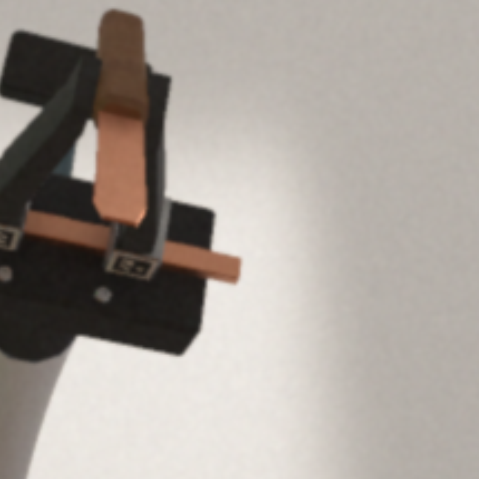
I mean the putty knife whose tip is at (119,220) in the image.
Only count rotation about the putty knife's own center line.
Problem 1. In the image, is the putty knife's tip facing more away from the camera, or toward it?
Toward
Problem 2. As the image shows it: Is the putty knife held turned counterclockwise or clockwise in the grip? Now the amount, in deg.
0°
